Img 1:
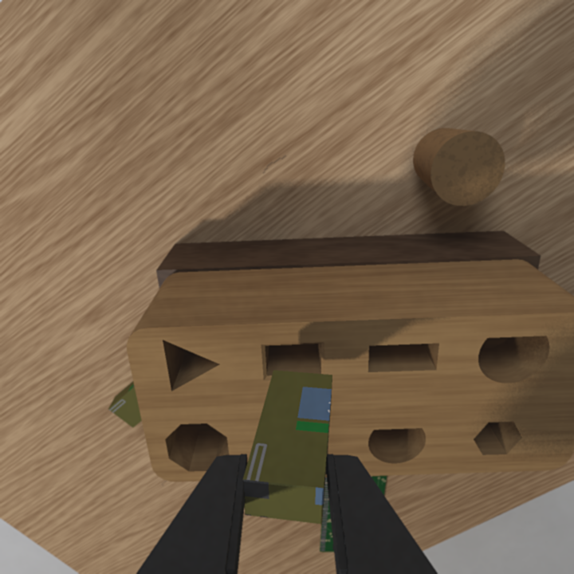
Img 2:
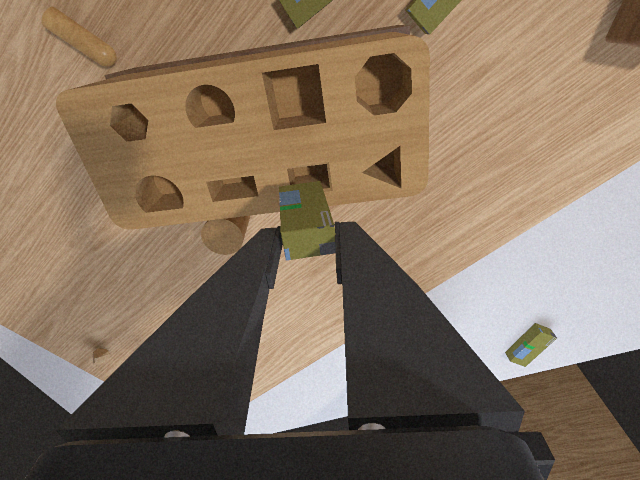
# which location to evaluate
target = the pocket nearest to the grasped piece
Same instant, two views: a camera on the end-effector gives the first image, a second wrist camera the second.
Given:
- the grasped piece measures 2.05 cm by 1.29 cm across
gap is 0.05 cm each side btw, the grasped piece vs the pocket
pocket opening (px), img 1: (293, 361)
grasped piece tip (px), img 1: (302, 387)
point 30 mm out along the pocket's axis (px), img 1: (294, 412)
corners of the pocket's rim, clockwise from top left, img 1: (264, 347), (321, 345), (321, 375), (266, 377)
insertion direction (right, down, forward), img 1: [0.00, -0.40, 0.91]
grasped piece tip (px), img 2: (301, 195)
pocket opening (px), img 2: (308, 179)
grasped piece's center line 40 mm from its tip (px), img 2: (307, 233)
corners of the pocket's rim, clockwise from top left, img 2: (286, 169), (326, 164), (330, 188), (291, 193)
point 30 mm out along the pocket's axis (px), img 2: (305, 203)
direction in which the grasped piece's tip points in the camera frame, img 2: [-0.11, -0.49, 0.87]
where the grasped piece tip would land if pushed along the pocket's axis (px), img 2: (303, 181)
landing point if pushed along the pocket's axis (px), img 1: (301, 359)

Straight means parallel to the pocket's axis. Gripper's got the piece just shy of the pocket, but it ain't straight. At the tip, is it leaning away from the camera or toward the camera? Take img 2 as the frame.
Away

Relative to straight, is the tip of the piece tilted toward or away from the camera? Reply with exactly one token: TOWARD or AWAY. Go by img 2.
AWAY

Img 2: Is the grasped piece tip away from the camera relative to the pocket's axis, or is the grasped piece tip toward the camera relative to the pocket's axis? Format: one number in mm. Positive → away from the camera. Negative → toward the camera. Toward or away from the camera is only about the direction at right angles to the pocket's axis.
1.9

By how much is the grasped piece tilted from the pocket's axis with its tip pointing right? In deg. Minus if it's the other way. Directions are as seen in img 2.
-7

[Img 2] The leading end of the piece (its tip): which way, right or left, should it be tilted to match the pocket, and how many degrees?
Right, 7°

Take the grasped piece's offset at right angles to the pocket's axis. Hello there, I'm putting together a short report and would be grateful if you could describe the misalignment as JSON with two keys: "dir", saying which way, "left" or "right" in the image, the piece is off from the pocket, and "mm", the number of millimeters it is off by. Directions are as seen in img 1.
{"dir": "right", "mm": 3.0}

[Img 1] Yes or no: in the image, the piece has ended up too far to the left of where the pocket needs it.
No
